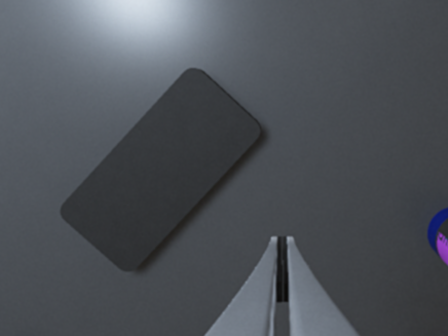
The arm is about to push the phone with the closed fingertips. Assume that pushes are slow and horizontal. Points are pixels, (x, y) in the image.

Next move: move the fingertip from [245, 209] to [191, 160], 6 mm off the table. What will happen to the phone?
It slides, and turns counterclockwise by about 15° (seen from above).
